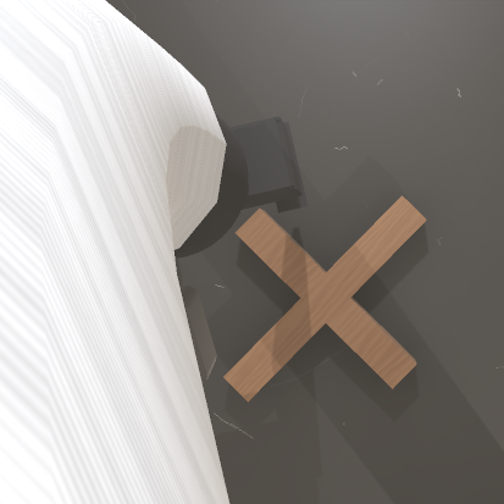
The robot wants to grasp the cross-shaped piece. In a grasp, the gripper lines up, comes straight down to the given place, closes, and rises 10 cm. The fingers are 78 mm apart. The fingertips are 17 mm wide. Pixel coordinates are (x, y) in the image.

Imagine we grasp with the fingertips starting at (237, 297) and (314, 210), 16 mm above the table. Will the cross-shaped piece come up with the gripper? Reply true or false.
true
